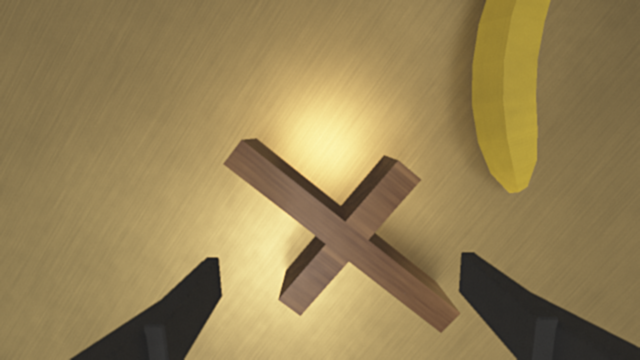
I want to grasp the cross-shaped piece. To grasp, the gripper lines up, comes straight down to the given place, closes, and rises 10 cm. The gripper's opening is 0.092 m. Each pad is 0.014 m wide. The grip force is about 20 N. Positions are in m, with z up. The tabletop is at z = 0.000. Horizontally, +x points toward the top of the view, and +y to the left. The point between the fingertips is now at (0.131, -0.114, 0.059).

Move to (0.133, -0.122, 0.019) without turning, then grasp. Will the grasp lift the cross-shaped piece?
Yes

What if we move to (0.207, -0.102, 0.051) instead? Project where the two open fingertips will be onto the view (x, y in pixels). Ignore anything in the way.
(184, 76) and (431, 70)

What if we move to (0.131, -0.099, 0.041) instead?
(201, 255) and (405, 251)
